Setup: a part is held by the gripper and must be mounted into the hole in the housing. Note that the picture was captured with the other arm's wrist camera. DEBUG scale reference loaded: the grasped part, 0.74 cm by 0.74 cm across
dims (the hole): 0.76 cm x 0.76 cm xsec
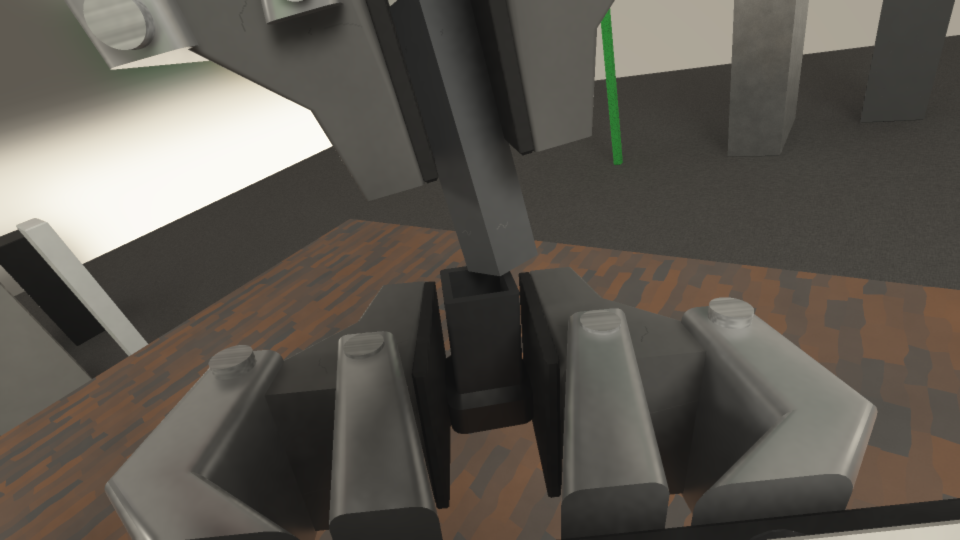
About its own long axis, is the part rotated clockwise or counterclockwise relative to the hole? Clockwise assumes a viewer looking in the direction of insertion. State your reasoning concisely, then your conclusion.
Across its tip, its midline runs from (483,273) to (520,253)
Matched to the hole, that would run from (478,270) to (526,255)
So it's rolled about 32° counterclockwise
Answer: counterclockwise
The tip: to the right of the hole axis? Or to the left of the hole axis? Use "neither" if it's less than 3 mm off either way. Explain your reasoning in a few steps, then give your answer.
Tip at (502,263), hole at (477,281)
Gap along the axis ≈ 1.3 mm
Pushed straight in, it lands at (503,270)
Its miss has a component of 26.4 px right
Scale that way ≈ 6.91 px/mm
Offset = 26.4 / 6.91 = 3.8 mm
Answer: right
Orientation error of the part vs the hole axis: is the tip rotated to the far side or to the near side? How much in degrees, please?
near side, 9°
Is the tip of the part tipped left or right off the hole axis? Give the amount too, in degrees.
right, 12°
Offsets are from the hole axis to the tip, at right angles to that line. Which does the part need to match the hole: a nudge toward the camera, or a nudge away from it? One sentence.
It needs a nudge toward the camera.
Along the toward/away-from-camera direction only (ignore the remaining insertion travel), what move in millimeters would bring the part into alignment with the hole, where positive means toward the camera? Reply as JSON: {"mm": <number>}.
{"mm": 2.5}
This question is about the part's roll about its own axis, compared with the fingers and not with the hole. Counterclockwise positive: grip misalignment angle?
+33°
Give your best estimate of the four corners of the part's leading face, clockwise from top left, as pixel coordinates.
(468,271), (504,251), (537,254), (500,276)
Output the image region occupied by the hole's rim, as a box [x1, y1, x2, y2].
[448, 265, 509, 298]
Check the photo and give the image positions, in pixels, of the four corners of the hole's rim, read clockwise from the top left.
(448,272), (498,265), (509,290), (453,298)
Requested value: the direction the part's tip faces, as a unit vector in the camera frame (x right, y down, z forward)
[0.28, 0.91, 0.31]
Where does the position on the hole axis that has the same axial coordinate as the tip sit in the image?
(476,273)
